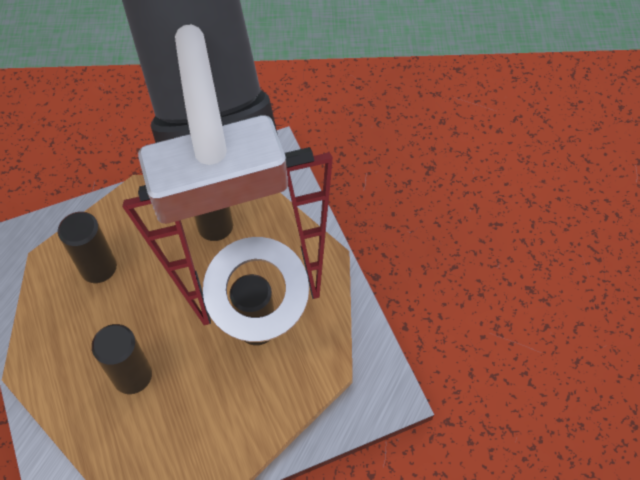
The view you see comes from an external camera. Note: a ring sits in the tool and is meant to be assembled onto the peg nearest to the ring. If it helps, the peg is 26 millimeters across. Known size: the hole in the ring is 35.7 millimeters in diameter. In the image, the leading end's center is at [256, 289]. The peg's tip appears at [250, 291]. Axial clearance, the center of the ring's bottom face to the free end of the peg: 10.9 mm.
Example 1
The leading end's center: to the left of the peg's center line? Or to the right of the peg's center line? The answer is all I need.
Right
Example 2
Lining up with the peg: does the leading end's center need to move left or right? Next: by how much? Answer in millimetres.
Left, 3.9 mm
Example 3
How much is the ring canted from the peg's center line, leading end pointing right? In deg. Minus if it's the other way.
3
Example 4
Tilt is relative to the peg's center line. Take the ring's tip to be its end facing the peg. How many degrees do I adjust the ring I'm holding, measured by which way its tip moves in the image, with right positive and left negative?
-3°
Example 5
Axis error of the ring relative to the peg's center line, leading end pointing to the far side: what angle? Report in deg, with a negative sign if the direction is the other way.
16
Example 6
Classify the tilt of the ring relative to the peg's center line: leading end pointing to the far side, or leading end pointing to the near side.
Far side
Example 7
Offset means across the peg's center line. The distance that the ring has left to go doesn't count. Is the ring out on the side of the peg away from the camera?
No
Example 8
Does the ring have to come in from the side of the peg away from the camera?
No
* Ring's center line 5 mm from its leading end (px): [256, 288]
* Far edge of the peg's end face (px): [247, 275]
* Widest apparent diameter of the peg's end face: 36 px
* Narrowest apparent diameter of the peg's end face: 32 px
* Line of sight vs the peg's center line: 27 deg
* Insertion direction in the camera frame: [0.01, 0.50, 0.86]
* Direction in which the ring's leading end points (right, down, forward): [0.01, 0.24, 0.97]
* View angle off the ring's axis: 11 deg
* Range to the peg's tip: 48.8 cm
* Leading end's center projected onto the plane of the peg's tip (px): [258, 297]
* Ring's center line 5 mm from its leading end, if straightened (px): [256, 286]
